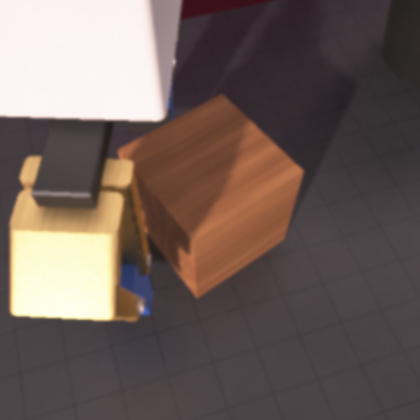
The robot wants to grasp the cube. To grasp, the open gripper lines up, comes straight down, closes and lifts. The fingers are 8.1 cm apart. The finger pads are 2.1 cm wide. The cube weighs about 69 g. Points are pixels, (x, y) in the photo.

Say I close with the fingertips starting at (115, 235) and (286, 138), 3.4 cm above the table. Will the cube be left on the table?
No.
